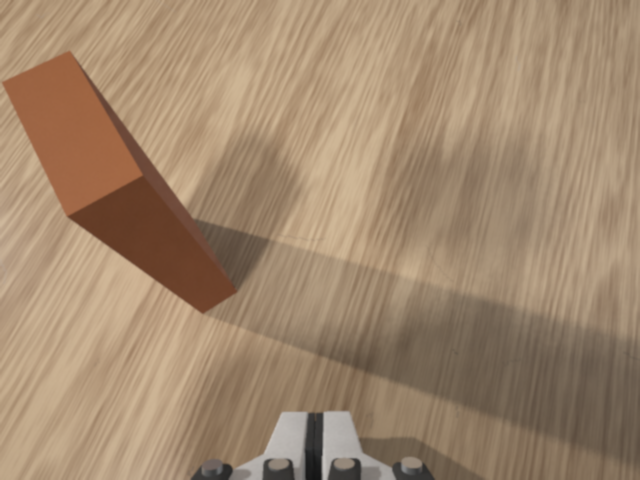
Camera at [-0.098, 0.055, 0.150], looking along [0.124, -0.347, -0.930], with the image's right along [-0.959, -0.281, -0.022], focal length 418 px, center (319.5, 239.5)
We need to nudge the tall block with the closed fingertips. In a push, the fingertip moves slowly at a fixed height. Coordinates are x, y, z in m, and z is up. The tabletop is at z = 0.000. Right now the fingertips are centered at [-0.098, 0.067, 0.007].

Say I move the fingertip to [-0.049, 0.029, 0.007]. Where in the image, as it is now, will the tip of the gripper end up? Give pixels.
[217, 288]

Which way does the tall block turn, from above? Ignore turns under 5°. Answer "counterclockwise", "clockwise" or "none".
none

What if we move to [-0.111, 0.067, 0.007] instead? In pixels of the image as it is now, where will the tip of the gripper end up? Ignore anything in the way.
[358, 461]
